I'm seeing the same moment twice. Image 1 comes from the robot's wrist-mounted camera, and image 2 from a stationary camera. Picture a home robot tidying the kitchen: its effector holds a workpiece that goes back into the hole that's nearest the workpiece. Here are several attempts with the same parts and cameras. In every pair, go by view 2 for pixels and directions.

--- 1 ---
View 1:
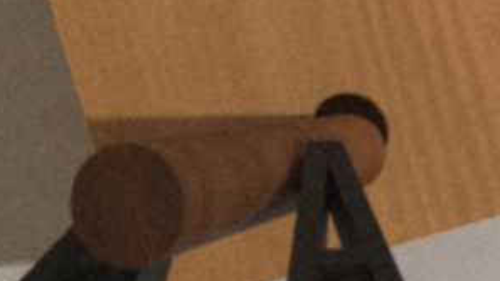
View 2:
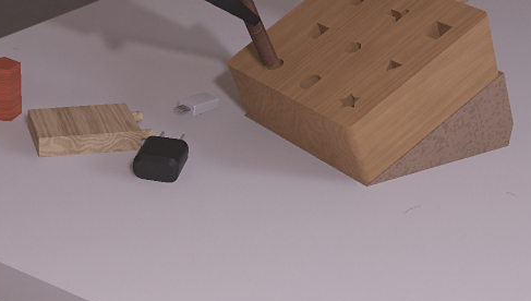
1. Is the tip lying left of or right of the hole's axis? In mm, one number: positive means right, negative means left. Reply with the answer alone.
-2

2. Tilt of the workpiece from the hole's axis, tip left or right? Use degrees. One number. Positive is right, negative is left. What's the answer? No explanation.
2.9

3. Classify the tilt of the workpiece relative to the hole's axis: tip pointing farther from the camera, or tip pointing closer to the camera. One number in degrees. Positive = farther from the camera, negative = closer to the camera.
-14.5
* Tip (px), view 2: [270, 61]
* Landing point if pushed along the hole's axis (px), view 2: [271, 65]

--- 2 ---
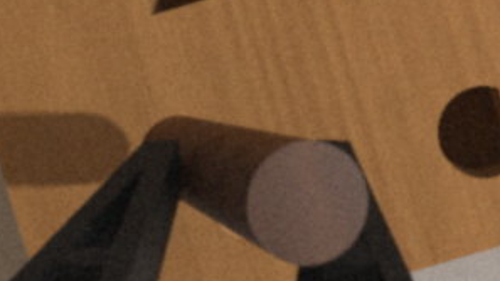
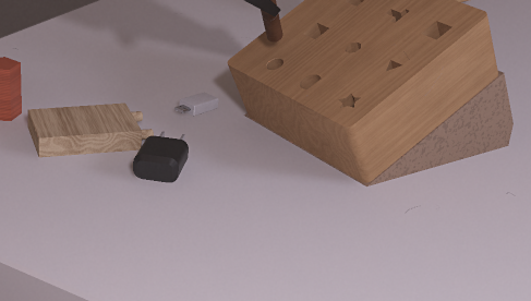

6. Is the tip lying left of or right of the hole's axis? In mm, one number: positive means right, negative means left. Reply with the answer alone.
6

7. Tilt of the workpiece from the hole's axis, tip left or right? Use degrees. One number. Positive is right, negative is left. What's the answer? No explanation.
-4.2

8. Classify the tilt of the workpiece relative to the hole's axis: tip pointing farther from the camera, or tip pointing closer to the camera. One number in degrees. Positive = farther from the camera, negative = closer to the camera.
20.2
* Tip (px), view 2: [274, 35]
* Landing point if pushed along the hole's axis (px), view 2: [281, 52]

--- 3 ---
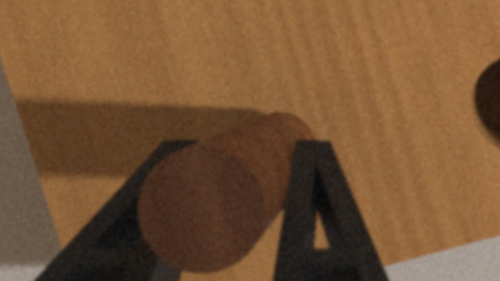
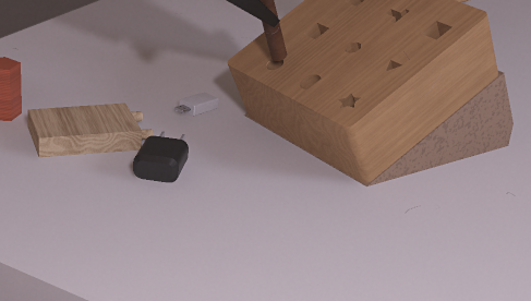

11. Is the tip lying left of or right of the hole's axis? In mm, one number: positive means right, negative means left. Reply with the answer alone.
4

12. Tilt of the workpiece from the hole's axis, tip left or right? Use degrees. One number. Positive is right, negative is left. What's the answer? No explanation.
-4.2

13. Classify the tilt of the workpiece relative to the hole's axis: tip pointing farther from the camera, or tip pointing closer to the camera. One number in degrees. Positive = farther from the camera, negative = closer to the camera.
5.9
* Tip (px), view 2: [279, 55]
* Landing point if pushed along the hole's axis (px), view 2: [281, 62]

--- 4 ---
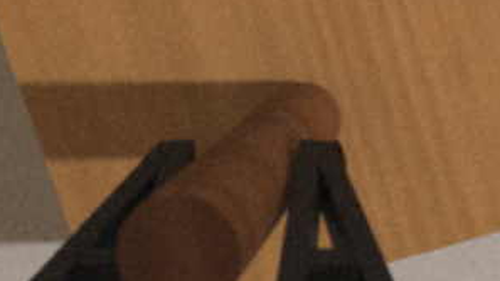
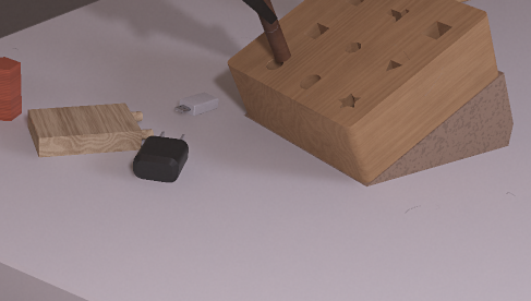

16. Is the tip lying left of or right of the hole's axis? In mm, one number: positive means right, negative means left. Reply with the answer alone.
6

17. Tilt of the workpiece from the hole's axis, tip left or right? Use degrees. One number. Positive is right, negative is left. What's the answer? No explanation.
1.0

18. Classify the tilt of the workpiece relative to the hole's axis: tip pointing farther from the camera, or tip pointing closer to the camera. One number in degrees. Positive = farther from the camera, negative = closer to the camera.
-4.8
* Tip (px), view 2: [283, 57]
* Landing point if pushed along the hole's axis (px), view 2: [283, 59]

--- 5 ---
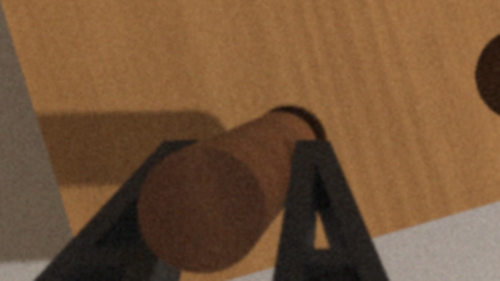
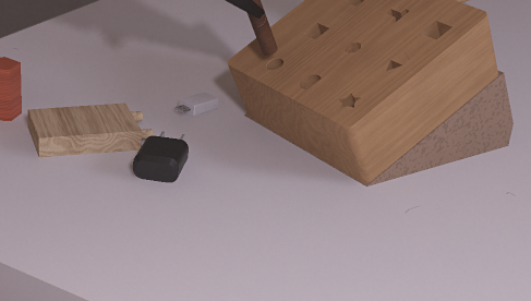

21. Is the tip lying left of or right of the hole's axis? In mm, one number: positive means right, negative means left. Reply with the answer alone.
0

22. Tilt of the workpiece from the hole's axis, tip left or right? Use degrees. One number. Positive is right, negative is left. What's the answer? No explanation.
0.0

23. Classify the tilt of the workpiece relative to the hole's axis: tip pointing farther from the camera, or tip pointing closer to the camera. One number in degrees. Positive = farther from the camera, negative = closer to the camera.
0.0
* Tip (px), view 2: [269, 50]
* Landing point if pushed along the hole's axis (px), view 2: [274, 63]
